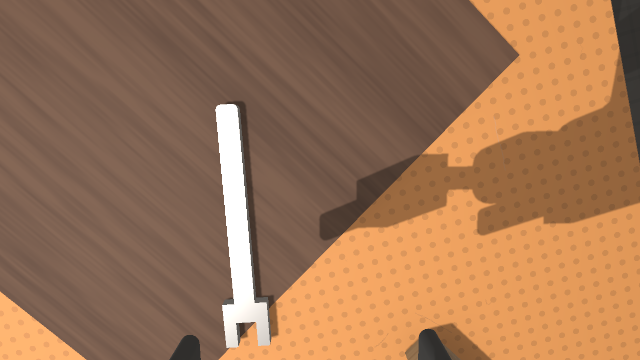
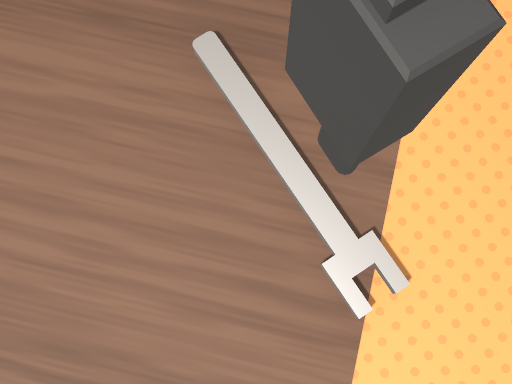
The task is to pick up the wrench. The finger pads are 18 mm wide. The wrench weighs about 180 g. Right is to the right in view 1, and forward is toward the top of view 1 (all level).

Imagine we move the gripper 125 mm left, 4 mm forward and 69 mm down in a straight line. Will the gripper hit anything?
No
